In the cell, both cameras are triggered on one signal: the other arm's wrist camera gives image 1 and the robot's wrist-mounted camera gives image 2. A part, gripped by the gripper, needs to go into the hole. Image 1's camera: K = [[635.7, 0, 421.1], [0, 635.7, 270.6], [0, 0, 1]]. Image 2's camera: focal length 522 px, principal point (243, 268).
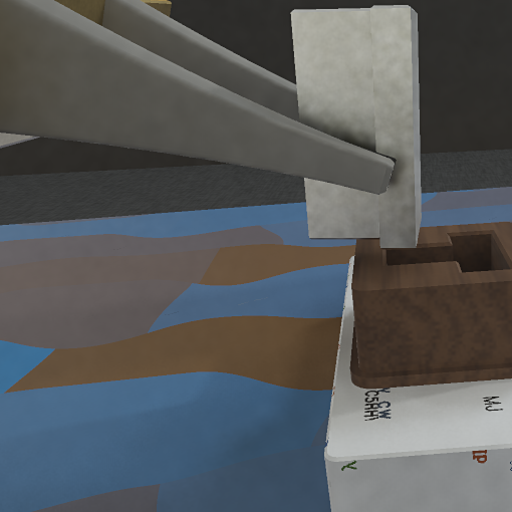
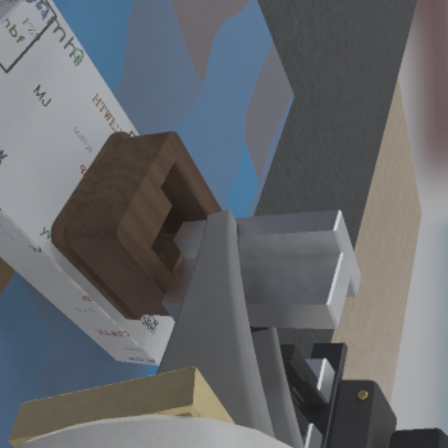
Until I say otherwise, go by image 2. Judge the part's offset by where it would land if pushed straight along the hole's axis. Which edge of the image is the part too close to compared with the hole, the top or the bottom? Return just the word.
bottom

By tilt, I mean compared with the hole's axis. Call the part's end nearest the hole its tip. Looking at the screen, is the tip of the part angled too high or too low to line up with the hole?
Too low

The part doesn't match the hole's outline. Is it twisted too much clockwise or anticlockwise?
clockwise

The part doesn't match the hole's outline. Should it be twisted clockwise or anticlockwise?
anticlockwise

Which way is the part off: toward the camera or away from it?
Toward the camera, 8.1 mm.

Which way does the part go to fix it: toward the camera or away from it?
Away from the camera, 8.1 mm.

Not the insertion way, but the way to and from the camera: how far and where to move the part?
8.1 mm farther from the camera
